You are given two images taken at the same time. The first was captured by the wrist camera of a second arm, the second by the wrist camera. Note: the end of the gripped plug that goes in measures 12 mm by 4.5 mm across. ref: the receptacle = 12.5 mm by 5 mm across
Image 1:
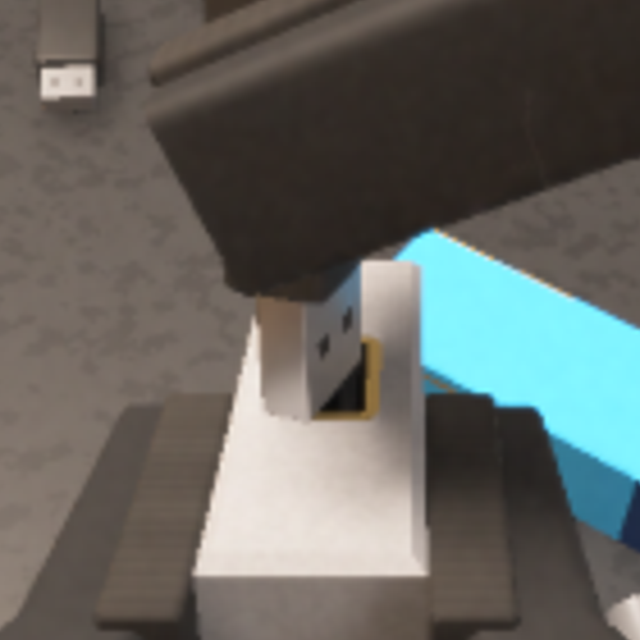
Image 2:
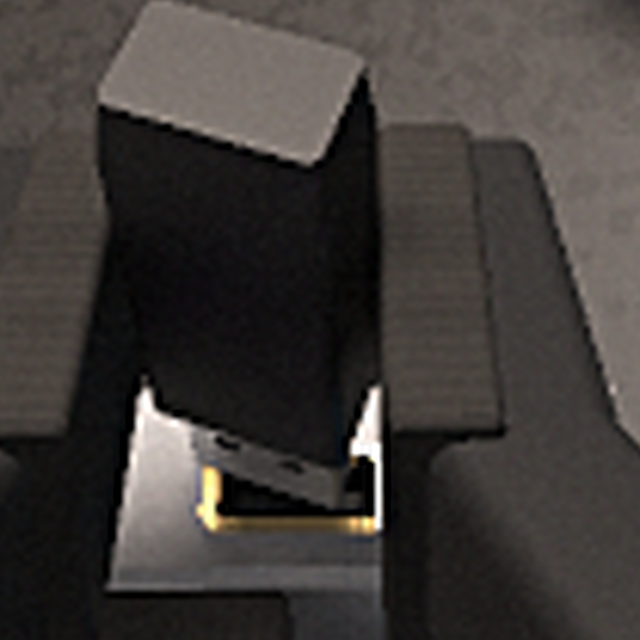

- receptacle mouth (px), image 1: (339, 376)
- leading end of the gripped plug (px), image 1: (314, 385)
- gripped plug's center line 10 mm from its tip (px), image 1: (310, 284)
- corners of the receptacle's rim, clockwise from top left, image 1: (316, 342), (369, 342), (364, 413), (306, 413)
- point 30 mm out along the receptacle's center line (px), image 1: (328, 48)
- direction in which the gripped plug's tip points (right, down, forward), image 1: [0.00, 0.88, 0.47]
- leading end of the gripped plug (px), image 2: (274, 461)
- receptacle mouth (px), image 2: (297, 487)
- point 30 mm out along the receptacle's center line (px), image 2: (279, 293)
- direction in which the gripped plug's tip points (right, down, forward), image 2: [0.01, 0.61, 0.79]
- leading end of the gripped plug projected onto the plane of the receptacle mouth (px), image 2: (274, 462)
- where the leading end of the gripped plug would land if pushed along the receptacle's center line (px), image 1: (314, 387)
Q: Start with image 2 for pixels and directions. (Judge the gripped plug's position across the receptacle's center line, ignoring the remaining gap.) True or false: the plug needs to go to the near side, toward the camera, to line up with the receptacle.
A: True
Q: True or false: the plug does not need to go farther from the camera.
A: True
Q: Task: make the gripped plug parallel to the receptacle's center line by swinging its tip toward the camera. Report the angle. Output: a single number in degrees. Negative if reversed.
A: 0
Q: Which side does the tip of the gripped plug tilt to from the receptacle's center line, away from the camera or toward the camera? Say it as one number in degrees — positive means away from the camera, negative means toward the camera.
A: 0
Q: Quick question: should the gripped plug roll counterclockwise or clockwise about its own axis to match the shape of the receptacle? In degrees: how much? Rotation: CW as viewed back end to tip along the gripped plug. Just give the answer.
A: counterclockwise, 20°
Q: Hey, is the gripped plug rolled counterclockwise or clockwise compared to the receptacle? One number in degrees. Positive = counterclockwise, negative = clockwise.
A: -20
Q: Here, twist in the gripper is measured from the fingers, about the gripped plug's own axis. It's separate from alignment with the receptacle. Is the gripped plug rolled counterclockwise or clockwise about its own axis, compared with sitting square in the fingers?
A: clockwise
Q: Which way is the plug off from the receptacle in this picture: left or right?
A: left
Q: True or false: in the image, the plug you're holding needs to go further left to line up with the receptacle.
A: False
